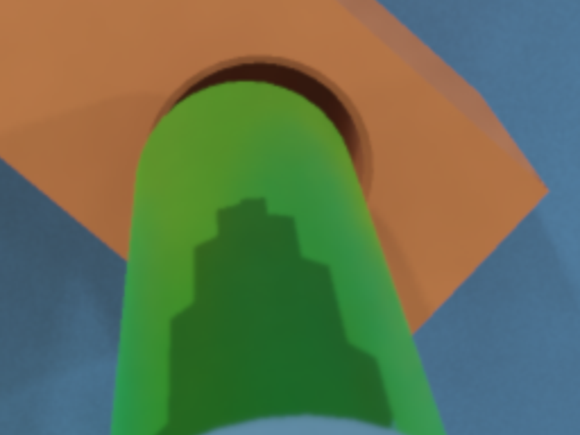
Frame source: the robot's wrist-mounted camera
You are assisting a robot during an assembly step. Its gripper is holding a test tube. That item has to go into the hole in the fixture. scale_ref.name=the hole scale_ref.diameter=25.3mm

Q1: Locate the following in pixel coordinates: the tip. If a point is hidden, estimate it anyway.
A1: [244, 188]
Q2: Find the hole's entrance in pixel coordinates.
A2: [258, 170]
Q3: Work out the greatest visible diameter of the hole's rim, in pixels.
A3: 213 px
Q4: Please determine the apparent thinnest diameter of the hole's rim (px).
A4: 206 px
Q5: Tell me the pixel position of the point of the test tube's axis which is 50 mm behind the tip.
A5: [260, 326]
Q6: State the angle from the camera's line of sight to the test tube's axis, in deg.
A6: 14°
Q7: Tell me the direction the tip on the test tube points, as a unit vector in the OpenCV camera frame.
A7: [-0.01, -0.35, 0.94]
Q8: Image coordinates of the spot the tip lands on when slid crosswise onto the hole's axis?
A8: [261, 194]
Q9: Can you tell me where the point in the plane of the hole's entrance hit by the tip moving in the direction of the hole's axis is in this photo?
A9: [241, 164]
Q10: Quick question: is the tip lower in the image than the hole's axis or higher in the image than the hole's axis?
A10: Higher
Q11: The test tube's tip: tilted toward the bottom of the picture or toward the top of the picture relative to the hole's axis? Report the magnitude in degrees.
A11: 0°
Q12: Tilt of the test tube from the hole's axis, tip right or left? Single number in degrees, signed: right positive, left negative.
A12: 0
